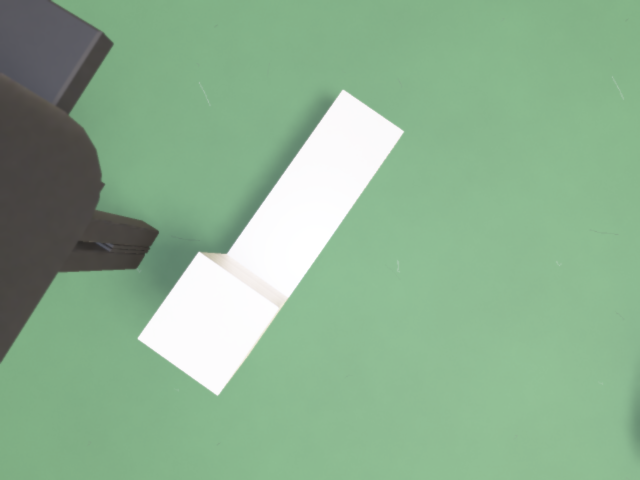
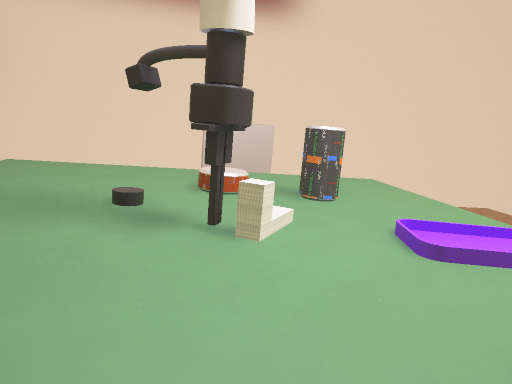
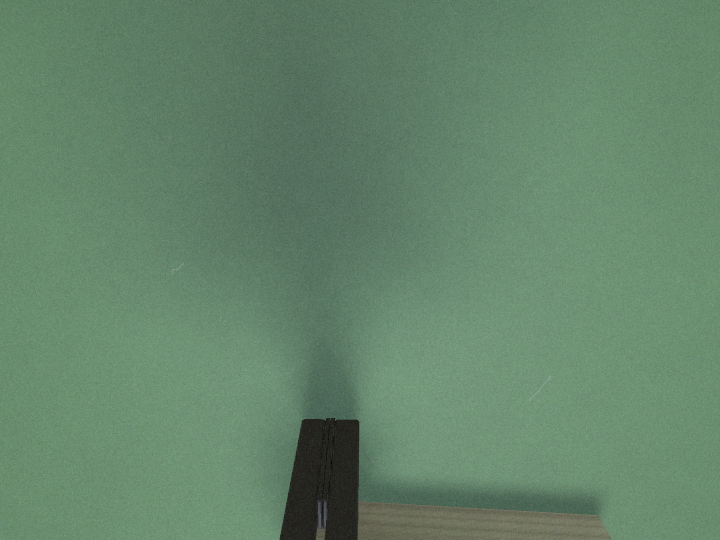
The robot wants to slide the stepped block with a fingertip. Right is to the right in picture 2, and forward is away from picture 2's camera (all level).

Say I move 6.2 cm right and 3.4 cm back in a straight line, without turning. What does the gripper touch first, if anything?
The stepped block
